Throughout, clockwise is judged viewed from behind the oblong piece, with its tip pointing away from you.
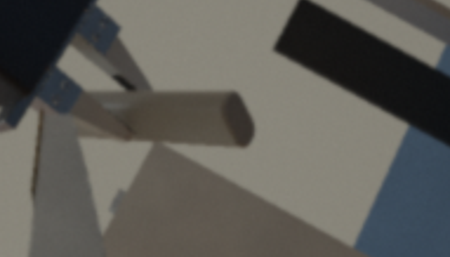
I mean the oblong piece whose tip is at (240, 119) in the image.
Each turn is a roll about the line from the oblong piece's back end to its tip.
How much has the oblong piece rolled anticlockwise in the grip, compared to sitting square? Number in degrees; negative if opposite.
12
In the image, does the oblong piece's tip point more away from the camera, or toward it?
Toward
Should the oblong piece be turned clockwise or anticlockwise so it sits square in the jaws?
Clockwise
